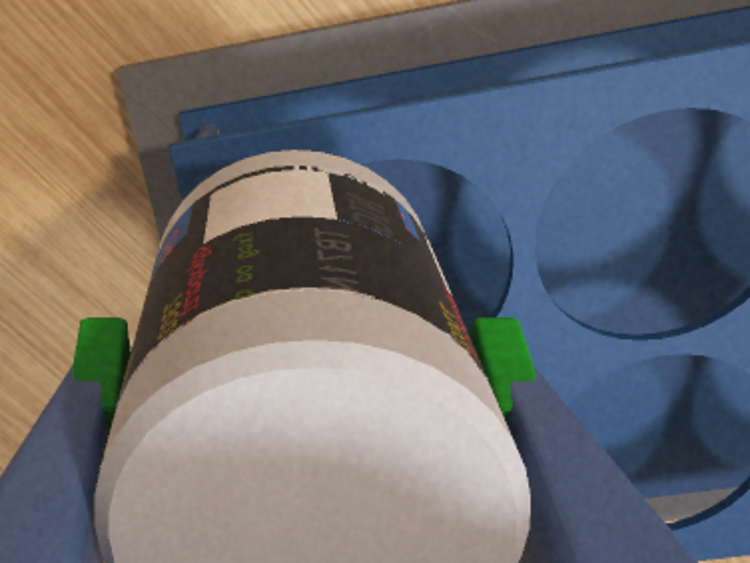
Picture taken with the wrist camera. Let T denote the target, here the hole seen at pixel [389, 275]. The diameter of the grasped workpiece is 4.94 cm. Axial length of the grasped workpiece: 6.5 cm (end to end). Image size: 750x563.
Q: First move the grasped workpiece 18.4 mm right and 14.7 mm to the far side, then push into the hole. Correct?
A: Yes. It's already straight, so go ahead.
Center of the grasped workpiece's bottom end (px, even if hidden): (292, 276)
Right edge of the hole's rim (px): (512, 252)
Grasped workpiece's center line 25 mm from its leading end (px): (297, 349)
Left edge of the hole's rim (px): (270, 297)
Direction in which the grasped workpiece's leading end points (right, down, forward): [0.03, -0.43, 0.90]
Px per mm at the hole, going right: 4.9
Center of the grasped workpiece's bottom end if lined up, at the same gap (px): (405, 327)
